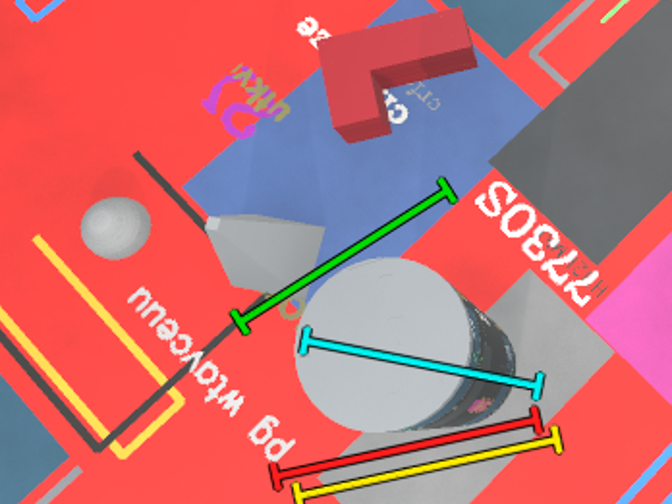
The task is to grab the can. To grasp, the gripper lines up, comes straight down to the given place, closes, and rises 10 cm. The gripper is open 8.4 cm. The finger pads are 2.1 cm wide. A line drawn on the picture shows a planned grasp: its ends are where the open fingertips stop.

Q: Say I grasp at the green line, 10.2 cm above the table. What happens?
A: The fingers miss it, and close on air.
